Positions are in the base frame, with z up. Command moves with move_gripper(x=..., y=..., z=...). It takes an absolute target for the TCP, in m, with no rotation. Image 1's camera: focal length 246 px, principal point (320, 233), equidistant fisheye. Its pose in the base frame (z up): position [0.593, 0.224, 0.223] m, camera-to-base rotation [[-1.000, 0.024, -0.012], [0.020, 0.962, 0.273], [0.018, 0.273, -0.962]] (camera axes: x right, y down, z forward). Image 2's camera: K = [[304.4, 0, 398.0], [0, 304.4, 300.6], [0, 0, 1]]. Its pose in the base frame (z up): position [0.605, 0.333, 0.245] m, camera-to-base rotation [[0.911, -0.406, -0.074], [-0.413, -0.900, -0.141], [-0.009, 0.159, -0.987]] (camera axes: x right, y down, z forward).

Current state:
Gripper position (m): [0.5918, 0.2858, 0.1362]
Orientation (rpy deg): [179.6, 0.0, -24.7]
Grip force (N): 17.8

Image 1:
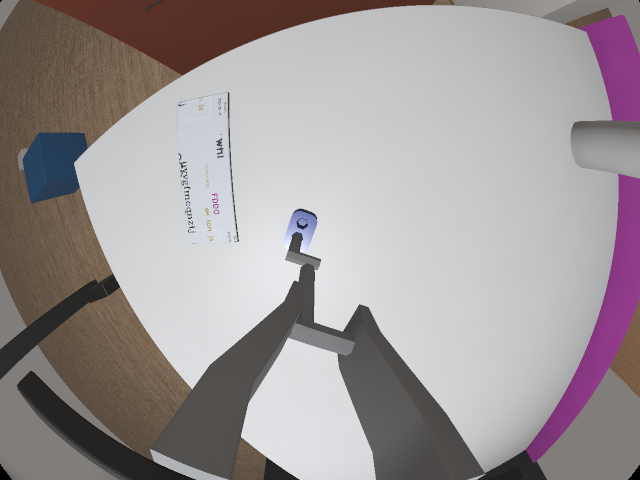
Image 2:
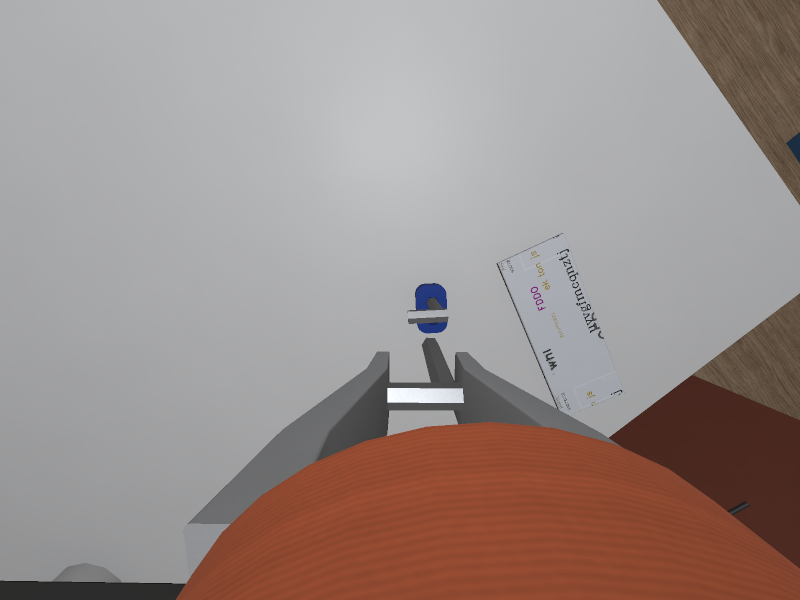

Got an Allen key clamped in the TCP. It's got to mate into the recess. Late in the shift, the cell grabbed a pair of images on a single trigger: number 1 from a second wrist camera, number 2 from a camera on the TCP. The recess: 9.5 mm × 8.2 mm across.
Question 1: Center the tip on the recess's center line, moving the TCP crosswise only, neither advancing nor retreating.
move_gripper(x=0.5989, y=0.2773, z=0.1362)
